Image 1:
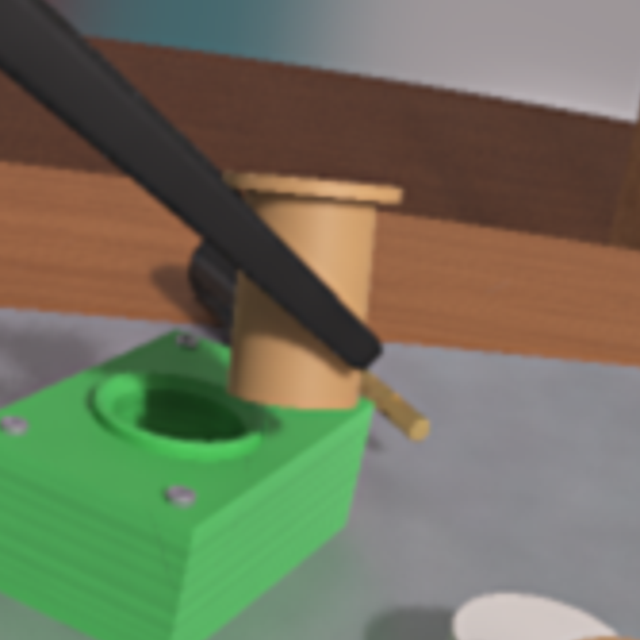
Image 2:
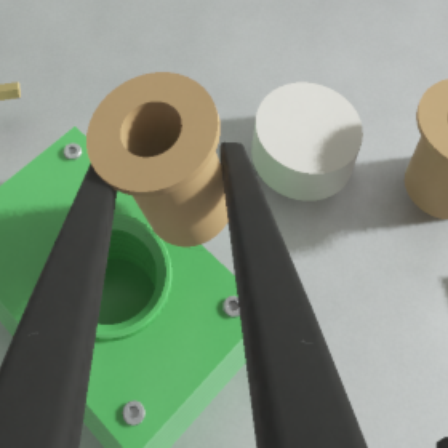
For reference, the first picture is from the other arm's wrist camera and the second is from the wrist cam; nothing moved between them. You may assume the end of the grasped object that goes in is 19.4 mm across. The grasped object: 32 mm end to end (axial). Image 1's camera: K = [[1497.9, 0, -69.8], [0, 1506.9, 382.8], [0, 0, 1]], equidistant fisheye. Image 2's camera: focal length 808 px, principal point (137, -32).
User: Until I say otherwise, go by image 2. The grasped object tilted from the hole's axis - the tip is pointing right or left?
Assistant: right

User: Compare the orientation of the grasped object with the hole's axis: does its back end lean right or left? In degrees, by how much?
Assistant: 15° left

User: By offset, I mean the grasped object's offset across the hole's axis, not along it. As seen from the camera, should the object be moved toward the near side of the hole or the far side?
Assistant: near

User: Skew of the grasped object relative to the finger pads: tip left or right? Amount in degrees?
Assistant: 15° right
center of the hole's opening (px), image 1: (180, 406)
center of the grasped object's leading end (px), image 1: (291, 396)
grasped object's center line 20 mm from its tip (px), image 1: (305, 260)
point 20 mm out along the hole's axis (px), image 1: (201, 286)
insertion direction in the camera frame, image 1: [-0.10, 0.91, 0.40]
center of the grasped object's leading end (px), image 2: (189, 204)
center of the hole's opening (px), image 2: (108, 271)
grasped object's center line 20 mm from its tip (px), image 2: (166, 158)
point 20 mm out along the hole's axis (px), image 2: (103, 230)
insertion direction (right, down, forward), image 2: [0.02, 0.69, 0.73]
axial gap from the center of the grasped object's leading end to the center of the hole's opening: 10 mm
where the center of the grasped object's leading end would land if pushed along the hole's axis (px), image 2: (188, 225)
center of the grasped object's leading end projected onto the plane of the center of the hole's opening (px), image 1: (278, 460)

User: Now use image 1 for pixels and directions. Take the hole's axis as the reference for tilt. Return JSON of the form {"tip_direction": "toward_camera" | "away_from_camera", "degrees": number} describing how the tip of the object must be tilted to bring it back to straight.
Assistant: {"tip_direction": "away_from_camera", "degrees": 14}

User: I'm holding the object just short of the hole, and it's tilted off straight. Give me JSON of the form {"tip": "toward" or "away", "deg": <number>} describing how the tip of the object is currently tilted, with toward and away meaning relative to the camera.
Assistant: {"tip": "toward", "deg": 14}

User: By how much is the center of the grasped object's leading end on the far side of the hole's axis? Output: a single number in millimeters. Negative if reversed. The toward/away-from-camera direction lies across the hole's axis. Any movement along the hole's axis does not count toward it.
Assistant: -13

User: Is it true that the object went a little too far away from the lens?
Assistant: No
